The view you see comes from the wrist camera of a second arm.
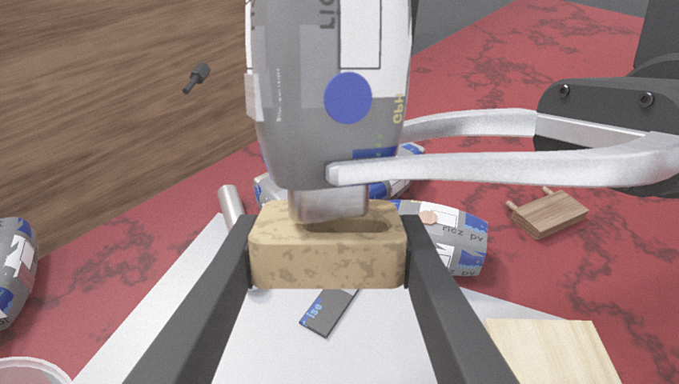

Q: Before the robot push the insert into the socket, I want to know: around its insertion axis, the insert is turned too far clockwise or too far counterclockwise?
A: Too far counterclockwise

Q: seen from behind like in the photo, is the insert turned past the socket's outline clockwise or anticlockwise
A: anticlockwise

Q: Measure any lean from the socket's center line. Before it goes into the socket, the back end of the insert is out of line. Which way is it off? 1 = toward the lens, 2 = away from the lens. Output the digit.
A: 2

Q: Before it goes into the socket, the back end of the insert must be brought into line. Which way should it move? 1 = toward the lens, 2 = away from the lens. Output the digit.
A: 1

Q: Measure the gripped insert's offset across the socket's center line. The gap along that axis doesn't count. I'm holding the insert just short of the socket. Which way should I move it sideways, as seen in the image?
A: Right.

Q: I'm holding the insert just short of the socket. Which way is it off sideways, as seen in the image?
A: Left.
